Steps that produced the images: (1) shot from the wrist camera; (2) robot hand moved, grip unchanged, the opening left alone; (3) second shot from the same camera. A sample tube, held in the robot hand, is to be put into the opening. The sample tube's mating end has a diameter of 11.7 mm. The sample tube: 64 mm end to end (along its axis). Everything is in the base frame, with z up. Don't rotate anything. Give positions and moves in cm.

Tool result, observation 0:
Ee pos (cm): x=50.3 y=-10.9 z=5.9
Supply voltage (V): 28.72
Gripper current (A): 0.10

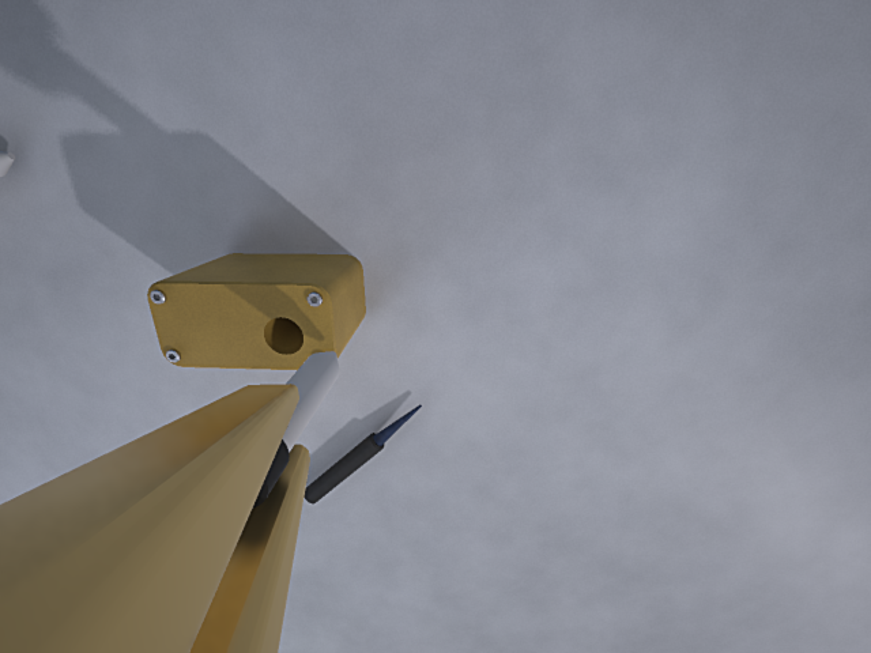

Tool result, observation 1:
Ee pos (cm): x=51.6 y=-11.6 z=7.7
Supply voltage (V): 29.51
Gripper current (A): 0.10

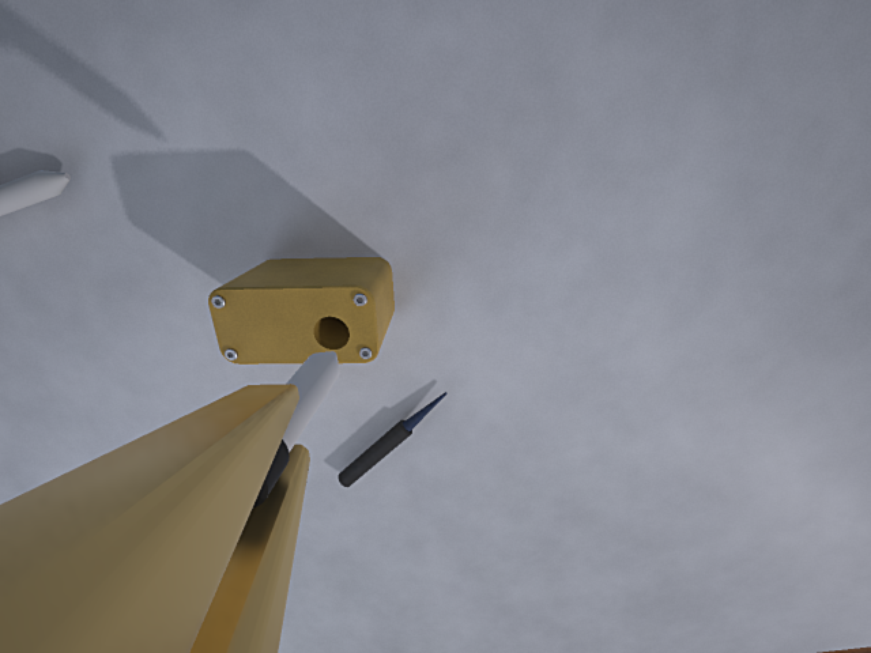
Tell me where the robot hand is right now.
x=51.6 y=-11.6 z=7.7
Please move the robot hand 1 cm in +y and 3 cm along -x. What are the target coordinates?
x=48.6 y=-10.6 z=7.7
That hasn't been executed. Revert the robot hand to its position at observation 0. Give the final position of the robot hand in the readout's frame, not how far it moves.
x=50.3 y=-10.9 z=5.9
